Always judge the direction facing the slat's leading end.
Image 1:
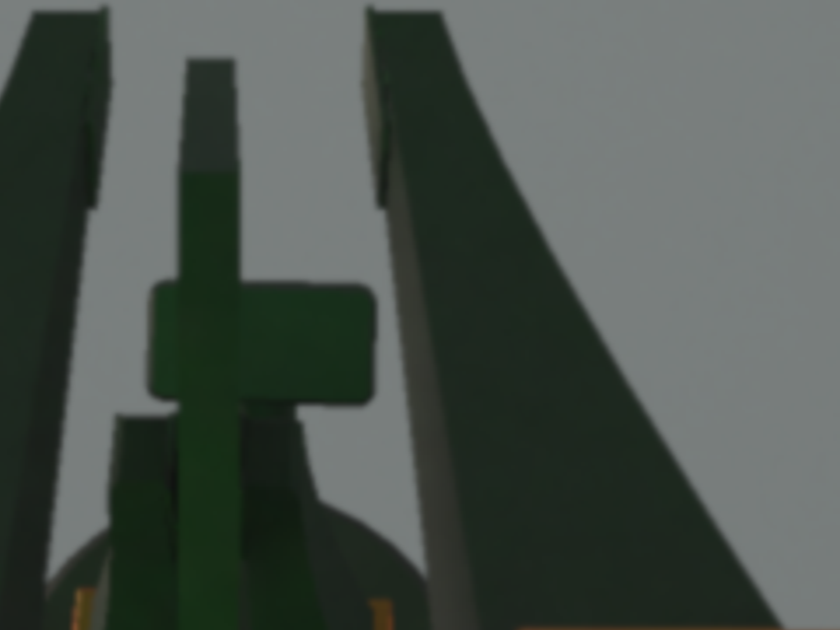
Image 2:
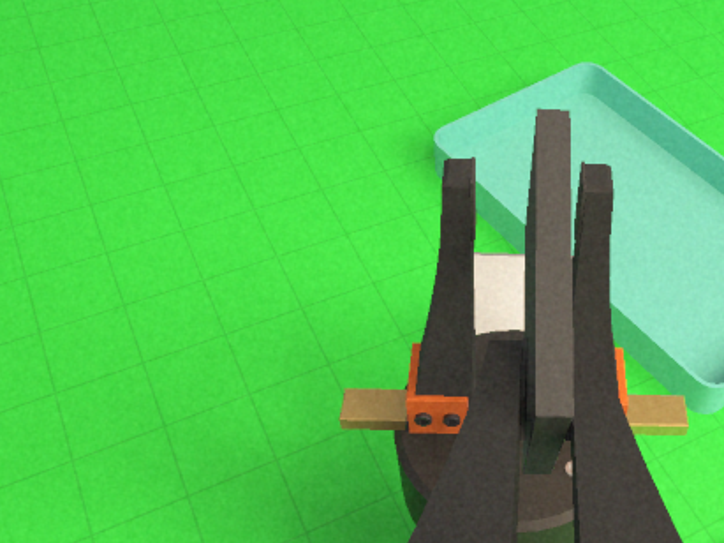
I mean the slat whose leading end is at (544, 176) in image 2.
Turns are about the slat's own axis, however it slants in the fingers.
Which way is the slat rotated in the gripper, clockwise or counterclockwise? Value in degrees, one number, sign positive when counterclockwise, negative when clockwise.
4
